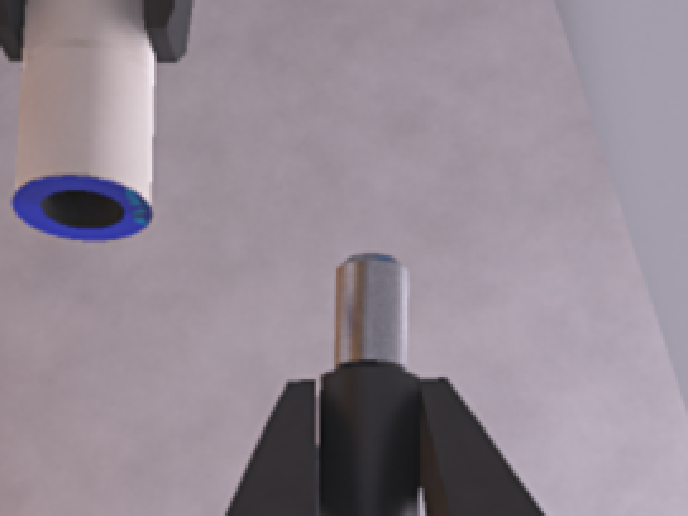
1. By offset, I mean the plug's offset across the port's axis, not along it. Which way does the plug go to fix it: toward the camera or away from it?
Toward the camera, 9.1 mm.
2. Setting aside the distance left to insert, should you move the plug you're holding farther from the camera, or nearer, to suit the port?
Nearer
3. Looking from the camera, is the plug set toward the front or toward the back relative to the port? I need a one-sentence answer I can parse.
It is set toward the back.
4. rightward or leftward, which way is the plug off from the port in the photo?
rightward
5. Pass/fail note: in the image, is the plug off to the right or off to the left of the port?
Off to the right
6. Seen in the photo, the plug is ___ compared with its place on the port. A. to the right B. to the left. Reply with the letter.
A
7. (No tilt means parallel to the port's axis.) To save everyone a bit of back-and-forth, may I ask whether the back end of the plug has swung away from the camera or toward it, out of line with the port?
Away
